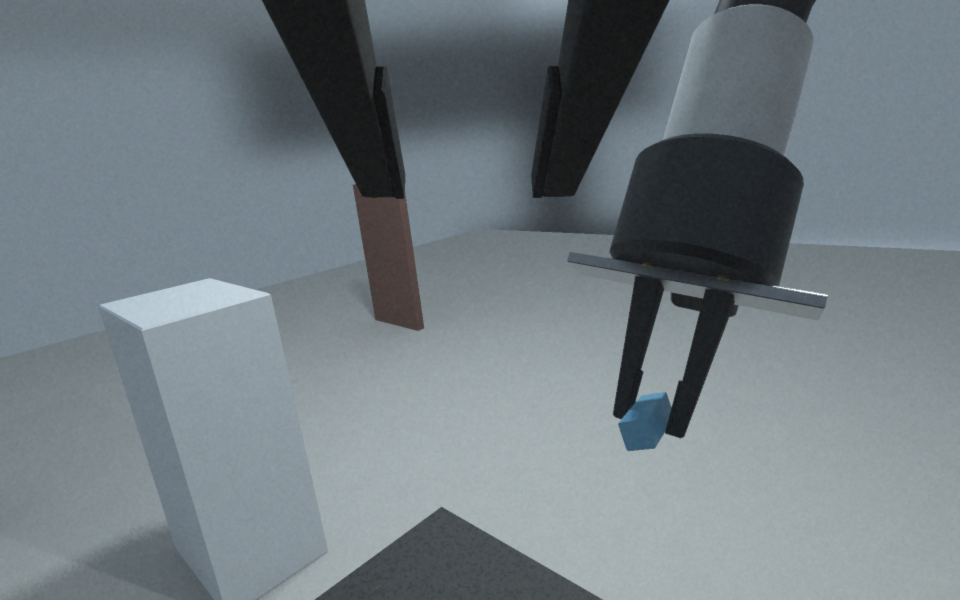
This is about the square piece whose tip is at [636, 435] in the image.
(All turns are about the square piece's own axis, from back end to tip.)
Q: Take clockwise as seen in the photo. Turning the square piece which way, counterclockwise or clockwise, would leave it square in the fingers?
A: Clockwise
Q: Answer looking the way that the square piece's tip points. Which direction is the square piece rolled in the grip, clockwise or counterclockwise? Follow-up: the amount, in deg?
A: Clockwise, 27.0°
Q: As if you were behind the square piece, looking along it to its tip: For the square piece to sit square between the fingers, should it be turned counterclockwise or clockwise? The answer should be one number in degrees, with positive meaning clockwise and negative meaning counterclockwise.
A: -27.0
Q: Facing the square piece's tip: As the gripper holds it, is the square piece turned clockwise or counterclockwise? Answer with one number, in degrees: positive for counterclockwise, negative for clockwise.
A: +27.0
